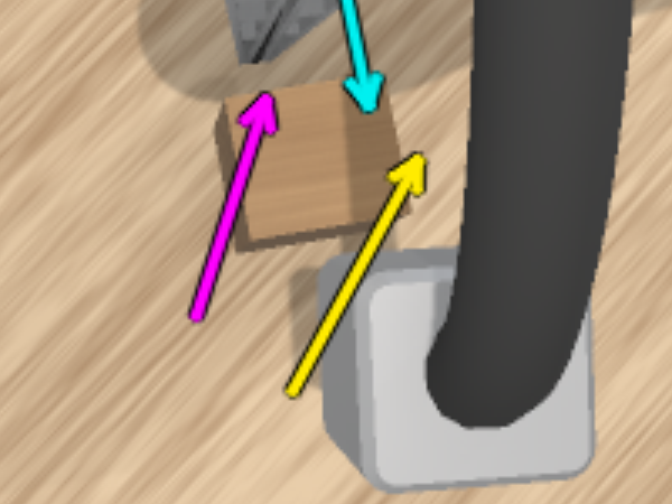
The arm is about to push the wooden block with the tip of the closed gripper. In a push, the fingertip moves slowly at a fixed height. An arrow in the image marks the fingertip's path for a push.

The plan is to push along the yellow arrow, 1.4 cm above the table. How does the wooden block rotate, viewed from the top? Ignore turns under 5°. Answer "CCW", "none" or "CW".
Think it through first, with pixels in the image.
The push goes from [292, 391] to [418, 160].
In the image, it goes mostly up.
The center of mass is at [305, 168].
The push's line passes right of the center of mass.
Pushing up, right of the center of mass, turns it counterclockwise.
Answer: CCW
